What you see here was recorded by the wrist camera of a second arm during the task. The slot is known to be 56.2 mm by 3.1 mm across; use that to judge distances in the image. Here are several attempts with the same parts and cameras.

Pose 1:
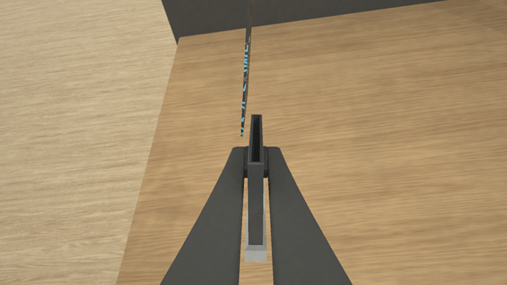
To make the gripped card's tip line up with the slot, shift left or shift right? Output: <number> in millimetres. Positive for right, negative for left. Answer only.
5.0
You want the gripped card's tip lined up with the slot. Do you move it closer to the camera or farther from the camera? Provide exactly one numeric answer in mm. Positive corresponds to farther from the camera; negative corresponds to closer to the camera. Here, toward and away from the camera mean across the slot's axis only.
-6.9
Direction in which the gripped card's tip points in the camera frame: [-0.07, 0.90, 0.43]

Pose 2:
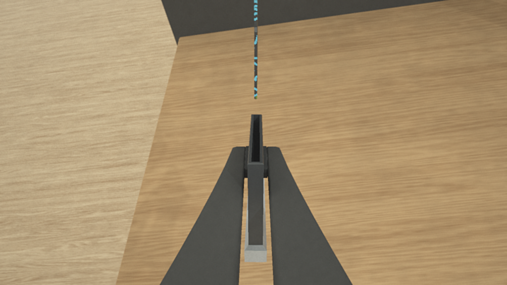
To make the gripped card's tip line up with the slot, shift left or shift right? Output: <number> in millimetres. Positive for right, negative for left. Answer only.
0.0
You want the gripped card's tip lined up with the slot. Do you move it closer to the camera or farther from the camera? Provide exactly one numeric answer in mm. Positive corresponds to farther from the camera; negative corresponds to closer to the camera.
0.0
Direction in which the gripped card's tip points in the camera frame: [0.00, 0.92, 0.38]

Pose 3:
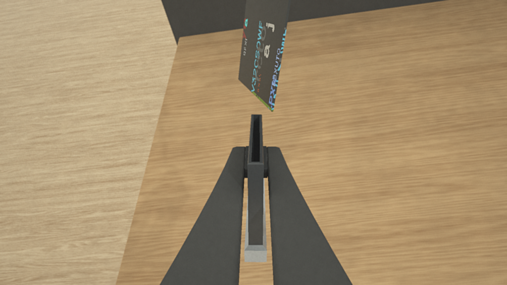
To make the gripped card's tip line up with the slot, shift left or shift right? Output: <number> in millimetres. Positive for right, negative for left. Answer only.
1.4
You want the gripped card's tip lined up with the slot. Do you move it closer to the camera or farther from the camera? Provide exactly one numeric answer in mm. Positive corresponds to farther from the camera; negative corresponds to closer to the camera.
-23.4
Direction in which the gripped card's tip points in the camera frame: [-0.13, 0.90, 0.41]

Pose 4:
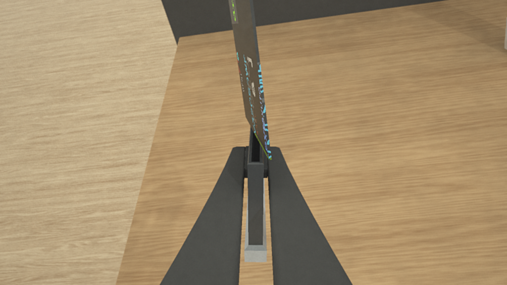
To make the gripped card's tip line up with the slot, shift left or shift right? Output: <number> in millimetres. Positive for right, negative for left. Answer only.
0.0
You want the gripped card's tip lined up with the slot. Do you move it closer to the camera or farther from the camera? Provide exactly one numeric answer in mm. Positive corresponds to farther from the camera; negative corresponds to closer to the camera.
3.4
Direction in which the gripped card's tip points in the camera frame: [0.13, 0.92, 0.38]

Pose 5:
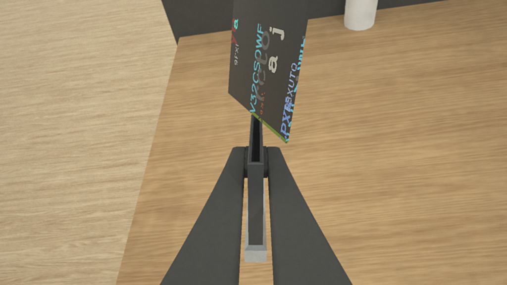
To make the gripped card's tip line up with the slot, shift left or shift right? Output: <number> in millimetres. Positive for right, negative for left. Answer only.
1.5
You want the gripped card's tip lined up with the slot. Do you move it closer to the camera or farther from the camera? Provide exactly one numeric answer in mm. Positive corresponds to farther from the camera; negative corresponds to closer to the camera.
9.2
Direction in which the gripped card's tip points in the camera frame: [-0.10, 0.89, 0.43]

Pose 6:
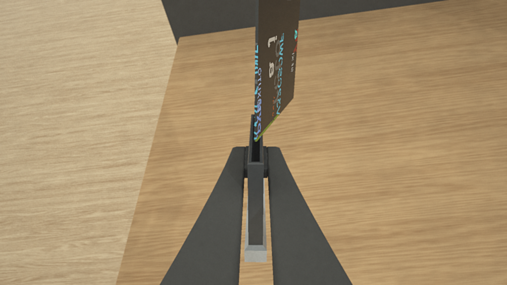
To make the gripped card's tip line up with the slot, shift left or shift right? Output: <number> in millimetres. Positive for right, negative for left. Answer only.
-8.9
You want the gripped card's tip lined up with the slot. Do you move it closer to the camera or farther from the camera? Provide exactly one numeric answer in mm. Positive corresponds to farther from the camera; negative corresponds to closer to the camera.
0.3
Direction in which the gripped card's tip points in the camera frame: [-0.01, 0.90, 0.44]

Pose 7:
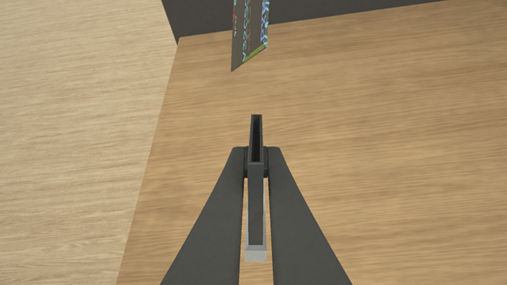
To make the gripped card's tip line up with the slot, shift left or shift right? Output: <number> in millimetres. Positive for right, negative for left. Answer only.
4.5
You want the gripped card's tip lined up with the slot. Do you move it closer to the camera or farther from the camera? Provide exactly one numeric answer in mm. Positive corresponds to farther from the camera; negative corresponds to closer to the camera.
4.2
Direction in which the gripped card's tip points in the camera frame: [-0.05, 0.99, 0.09]

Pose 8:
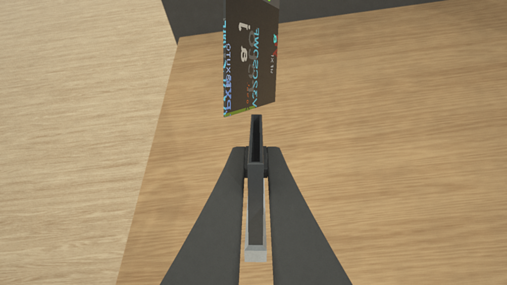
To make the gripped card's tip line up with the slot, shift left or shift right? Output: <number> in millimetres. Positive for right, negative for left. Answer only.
1.0
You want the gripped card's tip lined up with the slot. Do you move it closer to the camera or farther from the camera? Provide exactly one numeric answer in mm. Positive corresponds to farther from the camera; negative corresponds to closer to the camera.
-4.6
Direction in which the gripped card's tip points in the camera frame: [-0.03, 0.97, 0.26]
